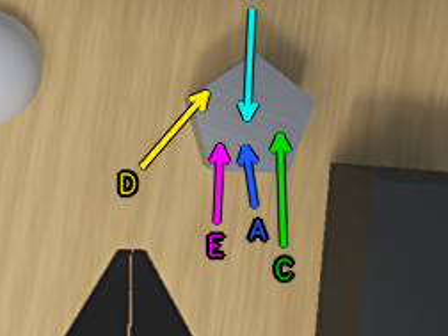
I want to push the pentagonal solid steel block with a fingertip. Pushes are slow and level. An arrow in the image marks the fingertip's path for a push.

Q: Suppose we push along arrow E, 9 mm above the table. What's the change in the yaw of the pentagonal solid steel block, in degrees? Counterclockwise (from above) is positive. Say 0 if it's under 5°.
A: -6
